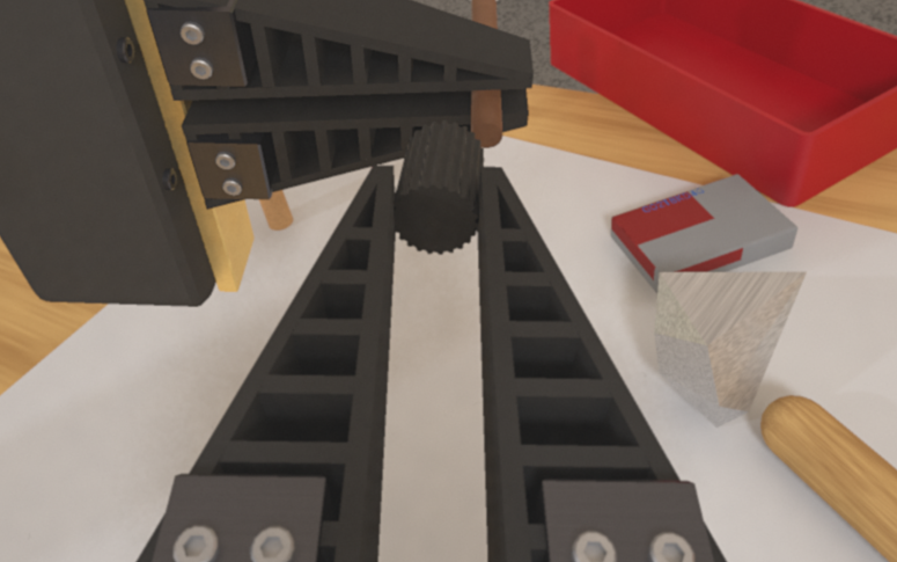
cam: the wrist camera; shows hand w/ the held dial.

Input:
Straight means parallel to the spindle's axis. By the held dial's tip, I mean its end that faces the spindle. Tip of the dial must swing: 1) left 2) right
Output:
1
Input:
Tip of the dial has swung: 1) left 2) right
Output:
2
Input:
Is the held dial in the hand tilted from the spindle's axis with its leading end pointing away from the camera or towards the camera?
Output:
Away
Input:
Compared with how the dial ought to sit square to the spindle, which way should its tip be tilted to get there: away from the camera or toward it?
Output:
Toward it
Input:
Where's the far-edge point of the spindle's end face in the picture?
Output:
[486, 148]
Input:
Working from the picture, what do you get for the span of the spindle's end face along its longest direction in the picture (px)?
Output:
31
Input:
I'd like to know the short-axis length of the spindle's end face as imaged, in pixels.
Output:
25
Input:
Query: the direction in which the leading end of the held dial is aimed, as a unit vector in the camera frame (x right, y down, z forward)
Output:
[0.11, -0.63, 0.77]
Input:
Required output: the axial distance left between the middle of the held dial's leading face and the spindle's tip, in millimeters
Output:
7
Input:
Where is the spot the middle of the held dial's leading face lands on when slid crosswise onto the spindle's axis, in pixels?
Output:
[487, 156]
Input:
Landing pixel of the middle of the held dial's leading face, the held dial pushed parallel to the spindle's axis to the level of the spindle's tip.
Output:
[446, 134]
